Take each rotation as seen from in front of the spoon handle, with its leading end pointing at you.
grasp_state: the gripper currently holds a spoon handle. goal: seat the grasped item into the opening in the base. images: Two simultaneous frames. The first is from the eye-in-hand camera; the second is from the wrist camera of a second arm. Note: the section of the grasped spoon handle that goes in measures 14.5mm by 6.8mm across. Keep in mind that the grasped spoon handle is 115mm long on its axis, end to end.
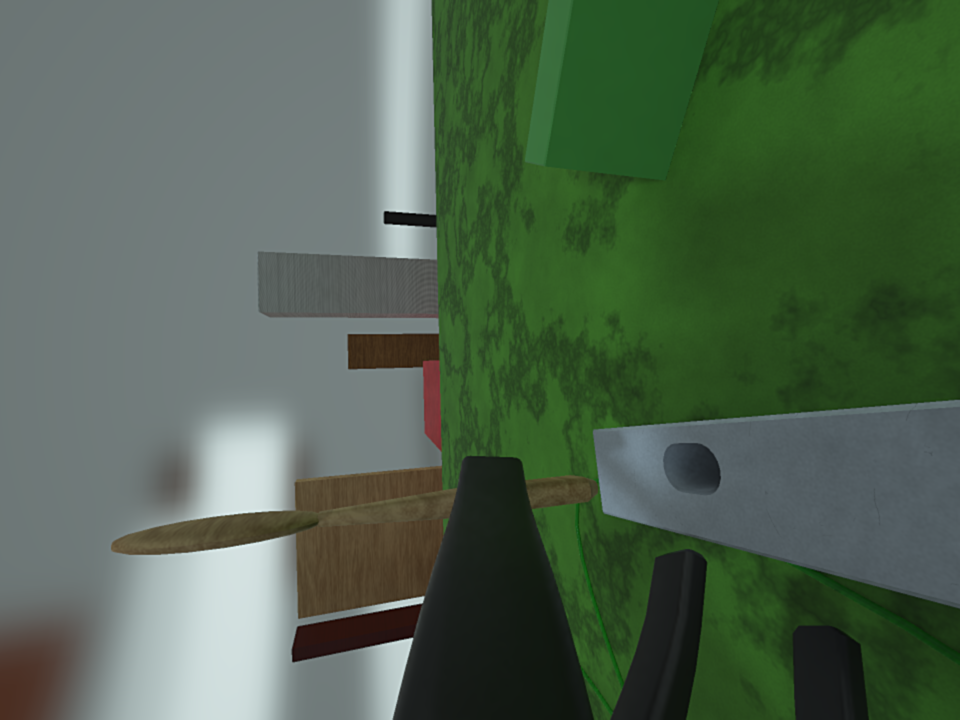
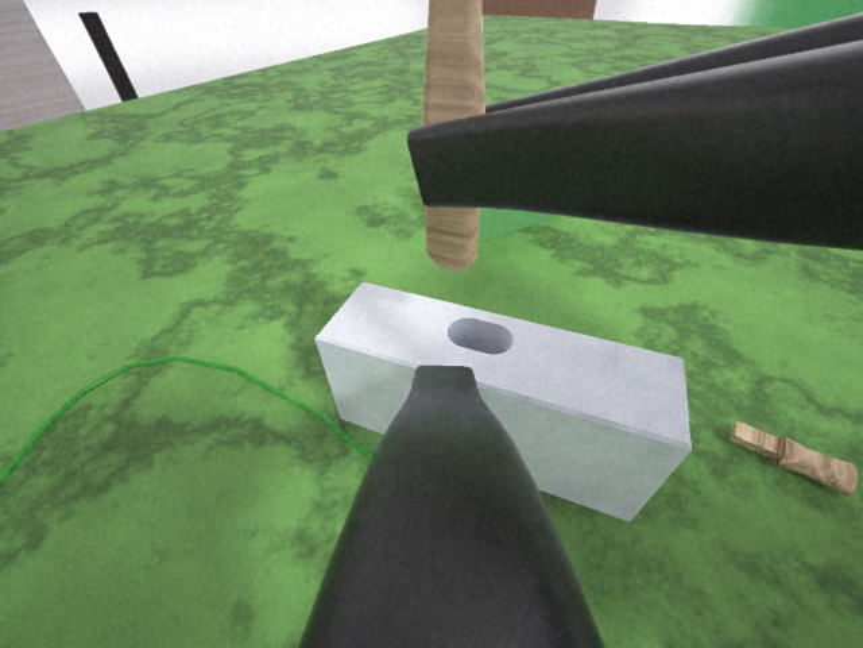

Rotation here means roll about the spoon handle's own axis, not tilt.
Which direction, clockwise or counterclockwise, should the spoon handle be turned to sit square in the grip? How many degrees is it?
21° counterclockwise
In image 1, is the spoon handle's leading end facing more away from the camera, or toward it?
away
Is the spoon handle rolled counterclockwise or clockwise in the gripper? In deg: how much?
21° clockwise
